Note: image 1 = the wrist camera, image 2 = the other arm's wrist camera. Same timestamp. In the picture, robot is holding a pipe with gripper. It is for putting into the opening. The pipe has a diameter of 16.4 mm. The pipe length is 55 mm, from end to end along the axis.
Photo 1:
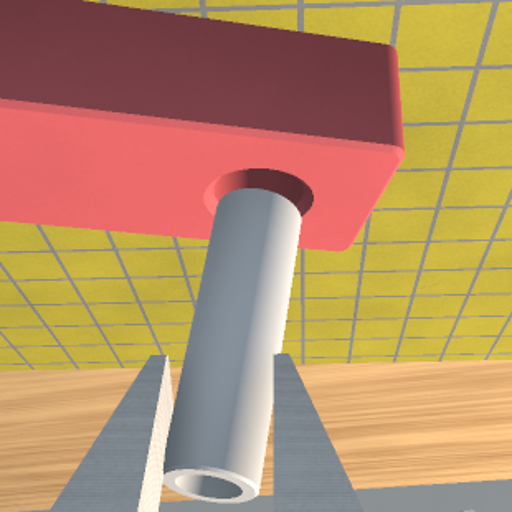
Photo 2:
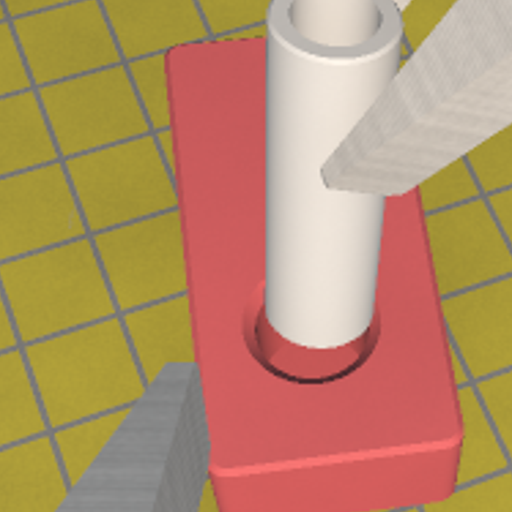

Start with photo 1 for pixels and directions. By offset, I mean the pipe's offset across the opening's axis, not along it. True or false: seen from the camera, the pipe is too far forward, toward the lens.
True
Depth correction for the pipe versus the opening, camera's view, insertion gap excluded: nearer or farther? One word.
farther
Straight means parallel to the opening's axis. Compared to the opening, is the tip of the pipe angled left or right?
Right.
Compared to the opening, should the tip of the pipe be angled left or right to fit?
Left.
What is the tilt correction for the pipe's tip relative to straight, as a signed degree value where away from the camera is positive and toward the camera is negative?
-6.7°
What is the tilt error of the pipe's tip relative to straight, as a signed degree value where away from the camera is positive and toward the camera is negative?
+6.7°
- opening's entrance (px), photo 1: (258, 200)
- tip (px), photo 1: (258, 216)
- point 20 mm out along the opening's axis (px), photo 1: (259, 293)
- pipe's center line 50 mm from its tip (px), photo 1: (213, 458)
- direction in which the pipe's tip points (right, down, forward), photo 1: [0.14, -0.89, 0.44]
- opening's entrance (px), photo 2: (311, 322)
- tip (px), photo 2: (319, 305)
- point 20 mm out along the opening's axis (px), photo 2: (306, 255)
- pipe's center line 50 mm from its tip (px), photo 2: (333, 47)
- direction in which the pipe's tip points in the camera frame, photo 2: [-0.12, 0.57, 0.81]
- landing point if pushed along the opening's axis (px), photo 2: (320, 319)
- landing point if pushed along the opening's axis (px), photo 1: (258, 196)
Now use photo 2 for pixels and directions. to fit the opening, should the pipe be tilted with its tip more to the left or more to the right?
right
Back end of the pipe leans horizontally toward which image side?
Right
